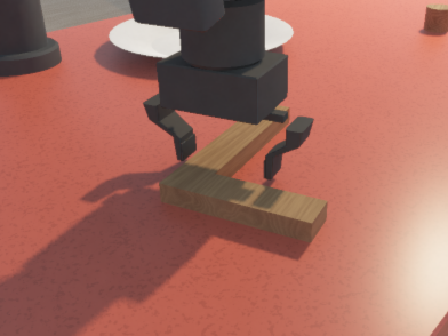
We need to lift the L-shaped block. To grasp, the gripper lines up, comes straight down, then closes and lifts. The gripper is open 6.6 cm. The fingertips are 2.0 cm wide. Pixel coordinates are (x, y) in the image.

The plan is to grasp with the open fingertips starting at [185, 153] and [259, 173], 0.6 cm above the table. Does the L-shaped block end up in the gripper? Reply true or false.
true
